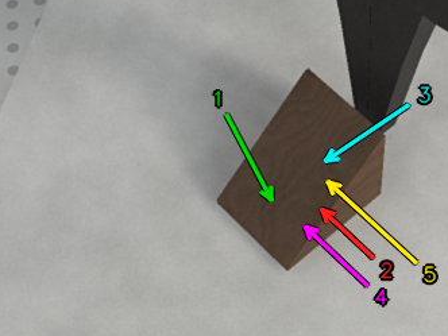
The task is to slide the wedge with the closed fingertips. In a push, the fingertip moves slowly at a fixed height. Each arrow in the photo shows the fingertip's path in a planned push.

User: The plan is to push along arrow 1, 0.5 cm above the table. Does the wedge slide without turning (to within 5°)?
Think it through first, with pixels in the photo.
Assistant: The push goes from (226, 115) to (271, 199).
In the photo, it goes mostly down.
The center of mass is at (312, 168). Projected to the push's height, it's at (312, 181).
The push's line passes left of the center of mass.
Pushing down, left of the center of mass, turns it counterclockwise.
Answer: No
